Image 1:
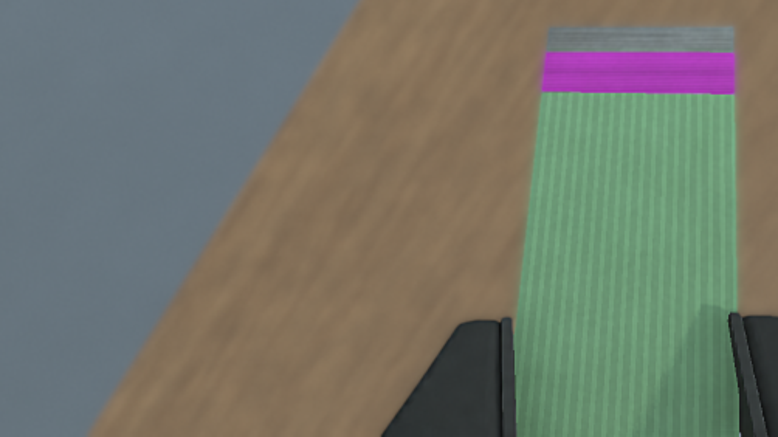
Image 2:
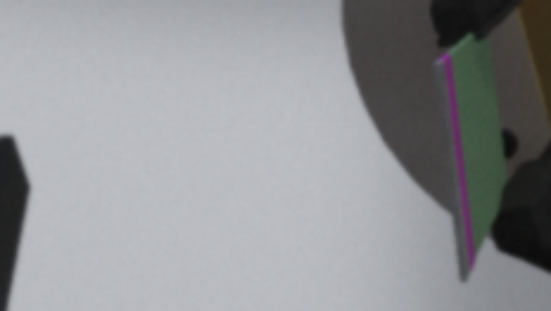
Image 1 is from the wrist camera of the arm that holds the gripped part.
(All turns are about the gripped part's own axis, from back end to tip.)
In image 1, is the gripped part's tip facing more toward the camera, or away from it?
away
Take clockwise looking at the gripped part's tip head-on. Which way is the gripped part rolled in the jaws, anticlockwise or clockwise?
clockwise
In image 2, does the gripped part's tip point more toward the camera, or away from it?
toward
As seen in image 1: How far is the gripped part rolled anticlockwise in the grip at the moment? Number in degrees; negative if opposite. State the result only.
8
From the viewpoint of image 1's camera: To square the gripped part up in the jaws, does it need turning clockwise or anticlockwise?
clockwise
